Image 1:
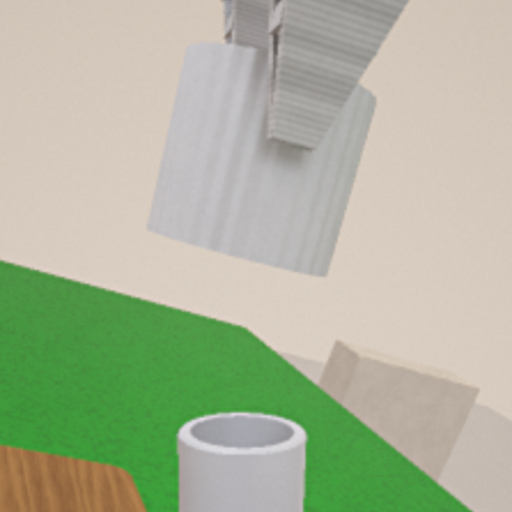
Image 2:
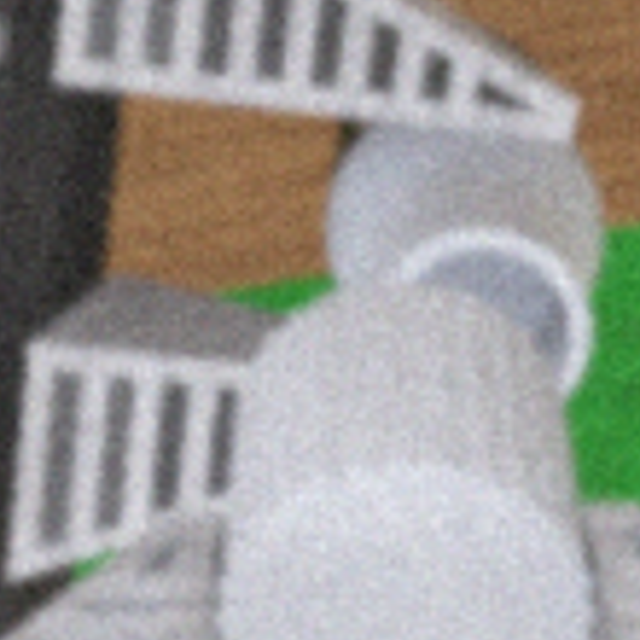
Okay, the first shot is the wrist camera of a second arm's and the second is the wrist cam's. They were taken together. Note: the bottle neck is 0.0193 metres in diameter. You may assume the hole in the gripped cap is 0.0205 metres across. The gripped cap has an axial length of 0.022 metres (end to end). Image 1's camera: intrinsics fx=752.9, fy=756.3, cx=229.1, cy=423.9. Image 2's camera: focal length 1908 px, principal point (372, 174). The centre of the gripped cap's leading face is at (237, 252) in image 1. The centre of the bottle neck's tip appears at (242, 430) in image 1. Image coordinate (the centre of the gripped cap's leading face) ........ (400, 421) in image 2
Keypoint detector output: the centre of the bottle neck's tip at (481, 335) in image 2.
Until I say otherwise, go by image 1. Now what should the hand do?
Tilt the gripped cap's tail end 14.0° to the left and 2.3° toward the viewer, pivoting on its leading end. Move the gripped cap 1.0 mm to the right and 7.6 mm away from the viewer. Then guide it straight on.
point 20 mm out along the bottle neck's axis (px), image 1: (244, 297)
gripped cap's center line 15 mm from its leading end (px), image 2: (403, 549)
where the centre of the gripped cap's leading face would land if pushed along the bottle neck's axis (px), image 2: (397, 313)
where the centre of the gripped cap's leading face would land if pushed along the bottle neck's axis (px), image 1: (235, 447)
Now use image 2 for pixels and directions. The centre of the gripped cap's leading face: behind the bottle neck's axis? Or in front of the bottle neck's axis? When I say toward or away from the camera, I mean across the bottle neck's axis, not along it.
in front
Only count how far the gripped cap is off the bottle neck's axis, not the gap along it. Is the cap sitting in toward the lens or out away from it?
in
